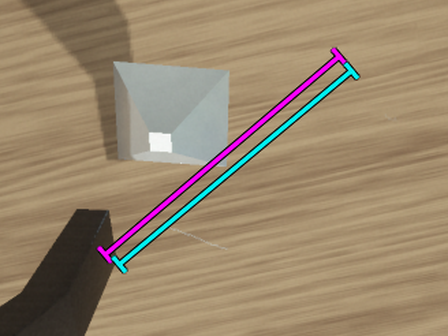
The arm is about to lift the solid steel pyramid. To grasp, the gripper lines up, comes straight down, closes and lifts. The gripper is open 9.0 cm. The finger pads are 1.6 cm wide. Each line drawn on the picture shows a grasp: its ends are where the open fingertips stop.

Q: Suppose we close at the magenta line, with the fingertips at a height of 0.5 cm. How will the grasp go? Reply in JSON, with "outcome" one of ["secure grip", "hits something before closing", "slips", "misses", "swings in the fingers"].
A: {"outcome": "slips"}
